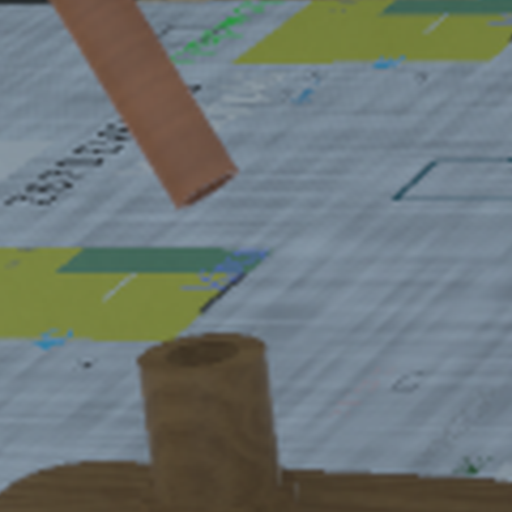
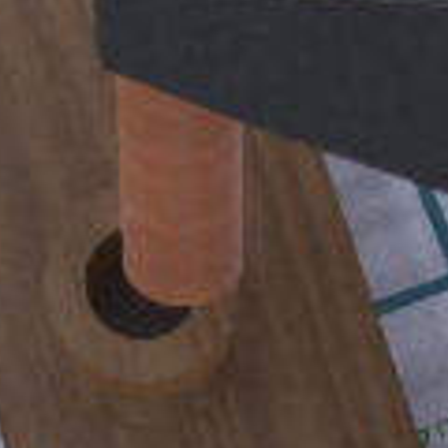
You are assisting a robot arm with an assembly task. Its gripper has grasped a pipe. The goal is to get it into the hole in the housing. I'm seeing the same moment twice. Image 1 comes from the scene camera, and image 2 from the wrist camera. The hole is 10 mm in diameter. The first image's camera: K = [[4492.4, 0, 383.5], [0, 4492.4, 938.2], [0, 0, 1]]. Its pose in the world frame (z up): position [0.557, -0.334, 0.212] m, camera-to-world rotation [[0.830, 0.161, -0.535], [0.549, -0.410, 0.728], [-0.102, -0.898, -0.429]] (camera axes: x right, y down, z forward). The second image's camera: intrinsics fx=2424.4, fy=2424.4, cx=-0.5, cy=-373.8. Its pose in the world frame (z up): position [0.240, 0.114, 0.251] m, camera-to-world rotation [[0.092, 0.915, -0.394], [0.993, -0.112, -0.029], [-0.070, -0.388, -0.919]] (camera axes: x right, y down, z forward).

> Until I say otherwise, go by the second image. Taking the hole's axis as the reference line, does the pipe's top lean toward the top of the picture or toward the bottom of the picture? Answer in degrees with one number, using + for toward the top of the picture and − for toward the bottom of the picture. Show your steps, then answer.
Lower end at x=182, y=260
10 mm back along its center line: x=180, y=170
If it were straight, that would be at x=182, y=240
The difference has a component of 74.4 px toward the top of the picture
At about 13.2 px/mm, that's 74.4 / 13.2 = 5.6 mm
Its top leans asin(5.6 / 10) = 34° that way, so its lower end points toward the bottom of the picture
Answer: 34
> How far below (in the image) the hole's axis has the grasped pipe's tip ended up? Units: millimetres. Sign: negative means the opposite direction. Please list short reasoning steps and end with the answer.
Lower end at x=182, y=260, hole at x=141, y=281
Gap along the axis ≈ 21.2 mm
Pushed straight in, it lands at x=183, y=296
Its miss has a component of 15.0 px toward the bottom of the picture
Scale that way ≈ 11.67 px/mm
Offset = 15.0 / 11.67 = 1.3 mm
Answer: 1.3
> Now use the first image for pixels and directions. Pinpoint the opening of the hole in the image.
x=201, y=353
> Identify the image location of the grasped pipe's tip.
x=207, y=190
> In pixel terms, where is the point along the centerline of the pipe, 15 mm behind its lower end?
x=147, y=91
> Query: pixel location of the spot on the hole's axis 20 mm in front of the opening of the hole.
x=183, y=206
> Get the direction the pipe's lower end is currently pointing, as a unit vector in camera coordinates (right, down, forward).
[0.52, 0.85, 0.01]
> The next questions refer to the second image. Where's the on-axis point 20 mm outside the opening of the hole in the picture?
x=137, y=246
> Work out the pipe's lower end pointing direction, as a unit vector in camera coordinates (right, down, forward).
[0.06, 0.84, 0.54]
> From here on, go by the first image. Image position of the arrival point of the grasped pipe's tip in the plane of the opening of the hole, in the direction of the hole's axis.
x=226, y=346
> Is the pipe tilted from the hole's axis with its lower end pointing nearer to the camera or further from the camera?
nearer
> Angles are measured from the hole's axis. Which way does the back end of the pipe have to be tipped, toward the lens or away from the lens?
Toward the lens
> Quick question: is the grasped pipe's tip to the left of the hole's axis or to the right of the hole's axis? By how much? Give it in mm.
3.4 mm right
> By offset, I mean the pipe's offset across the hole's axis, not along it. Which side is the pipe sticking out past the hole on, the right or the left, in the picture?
right
